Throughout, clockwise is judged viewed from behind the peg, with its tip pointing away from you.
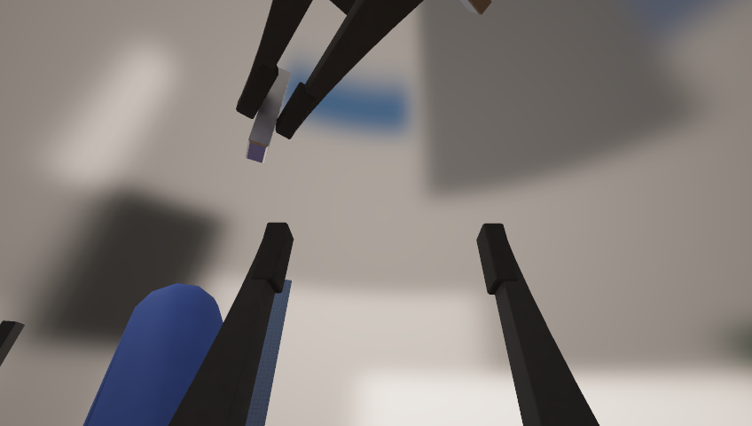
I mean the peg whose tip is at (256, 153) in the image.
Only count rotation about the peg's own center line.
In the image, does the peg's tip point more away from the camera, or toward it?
toward

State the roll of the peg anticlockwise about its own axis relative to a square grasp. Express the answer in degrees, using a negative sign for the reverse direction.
-15

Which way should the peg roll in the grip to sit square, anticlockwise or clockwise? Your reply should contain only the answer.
anticlockwise
